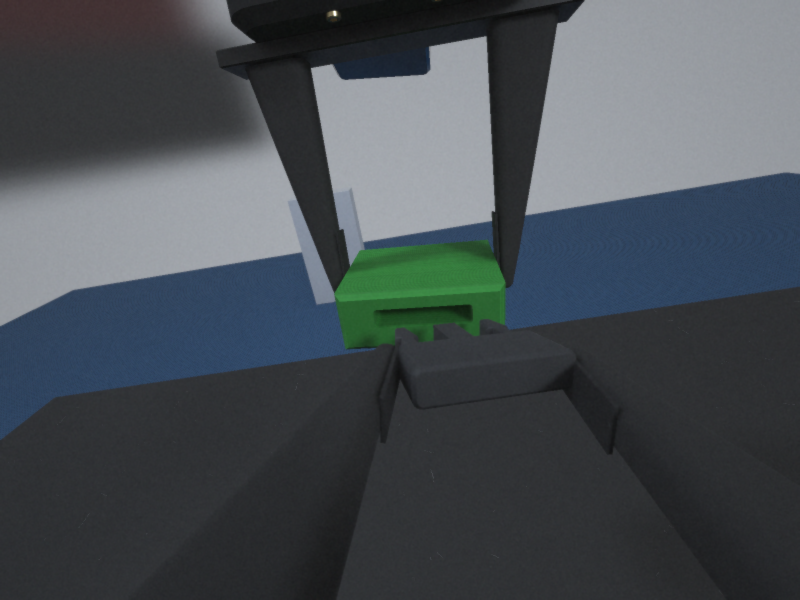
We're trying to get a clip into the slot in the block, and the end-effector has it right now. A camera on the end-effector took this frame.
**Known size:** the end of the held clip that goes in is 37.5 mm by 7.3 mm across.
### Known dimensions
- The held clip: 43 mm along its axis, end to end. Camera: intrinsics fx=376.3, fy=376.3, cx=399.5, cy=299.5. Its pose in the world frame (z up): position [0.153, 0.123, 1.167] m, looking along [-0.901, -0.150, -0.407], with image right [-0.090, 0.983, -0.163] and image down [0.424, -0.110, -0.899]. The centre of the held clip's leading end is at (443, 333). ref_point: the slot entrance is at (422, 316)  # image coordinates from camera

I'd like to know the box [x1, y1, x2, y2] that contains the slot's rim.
[372, 304, 473, 328]
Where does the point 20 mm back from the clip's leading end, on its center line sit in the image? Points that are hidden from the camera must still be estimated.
(464, 350)
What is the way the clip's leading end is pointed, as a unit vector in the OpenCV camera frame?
[-0.19, -0.17, 0.97]
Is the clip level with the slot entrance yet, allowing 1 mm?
No
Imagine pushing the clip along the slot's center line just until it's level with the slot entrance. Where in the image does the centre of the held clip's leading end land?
(443, 313)
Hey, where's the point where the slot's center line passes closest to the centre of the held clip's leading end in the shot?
(421, 337)
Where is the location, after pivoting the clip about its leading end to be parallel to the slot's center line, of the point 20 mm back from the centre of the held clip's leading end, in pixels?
(444, 368)
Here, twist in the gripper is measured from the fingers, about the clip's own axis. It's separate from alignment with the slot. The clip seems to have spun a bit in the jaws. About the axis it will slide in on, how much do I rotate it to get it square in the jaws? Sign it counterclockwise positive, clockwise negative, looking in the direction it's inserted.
-3°
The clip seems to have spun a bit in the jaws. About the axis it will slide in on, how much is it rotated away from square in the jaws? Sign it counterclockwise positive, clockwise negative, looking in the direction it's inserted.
3°
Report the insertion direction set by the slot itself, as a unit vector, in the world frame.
[-1.00, 0.00, 0.01]
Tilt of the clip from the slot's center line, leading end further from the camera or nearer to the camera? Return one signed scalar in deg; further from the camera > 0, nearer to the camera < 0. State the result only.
16
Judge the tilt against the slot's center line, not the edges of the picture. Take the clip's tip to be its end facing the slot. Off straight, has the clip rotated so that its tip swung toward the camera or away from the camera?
Away from the camera
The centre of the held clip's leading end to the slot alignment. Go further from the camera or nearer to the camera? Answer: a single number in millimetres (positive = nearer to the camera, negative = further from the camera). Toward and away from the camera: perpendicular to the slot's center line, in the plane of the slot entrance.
-2
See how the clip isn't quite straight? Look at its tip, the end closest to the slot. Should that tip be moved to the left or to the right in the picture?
Right
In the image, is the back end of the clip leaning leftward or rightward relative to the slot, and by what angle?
Rightward, 16°
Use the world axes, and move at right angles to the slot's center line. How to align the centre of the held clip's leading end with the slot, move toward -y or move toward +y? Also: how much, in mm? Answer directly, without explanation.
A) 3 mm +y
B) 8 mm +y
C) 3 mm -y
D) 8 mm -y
D
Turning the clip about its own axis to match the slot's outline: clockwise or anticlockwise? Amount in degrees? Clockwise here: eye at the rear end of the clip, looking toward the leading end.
4° anticlockwise
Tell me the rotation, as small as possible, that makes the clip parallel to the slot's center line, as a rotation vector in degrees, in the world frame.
[0, 13, -18]
